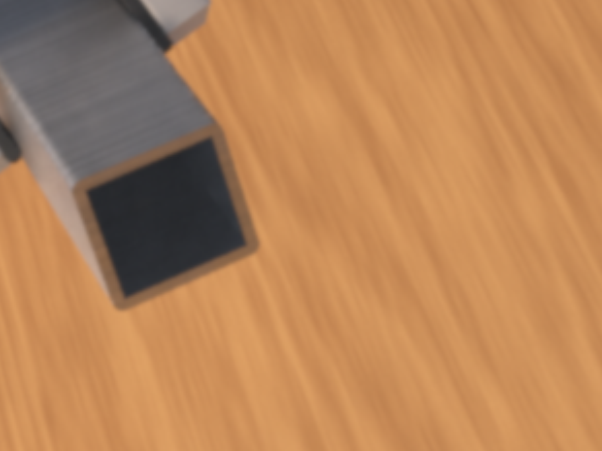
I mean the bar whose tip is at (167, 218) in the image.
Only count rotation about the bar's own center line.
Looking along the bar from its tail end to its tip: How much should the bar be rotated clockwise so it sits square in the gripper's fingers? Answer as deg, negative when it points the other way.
15.0
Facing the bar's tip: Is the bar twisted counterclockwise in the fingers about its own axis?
No
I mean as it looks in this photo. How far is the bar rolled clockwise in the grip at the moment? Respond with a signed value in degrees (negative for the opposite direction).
15.0
